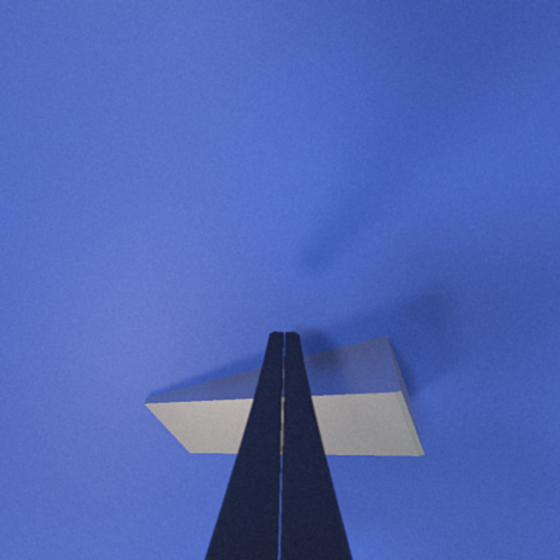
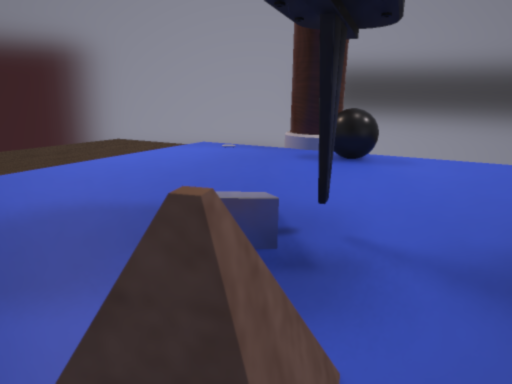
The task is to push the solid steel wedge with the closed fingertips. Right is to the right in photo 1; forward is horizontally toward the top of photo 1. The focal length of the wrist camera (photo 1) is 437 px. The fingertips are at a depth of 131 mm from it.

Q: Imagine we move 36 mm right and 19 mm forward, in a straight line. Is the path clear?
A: Yes.

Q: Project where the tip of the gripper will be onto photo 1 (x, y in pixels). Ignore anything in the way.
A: (416, 287)
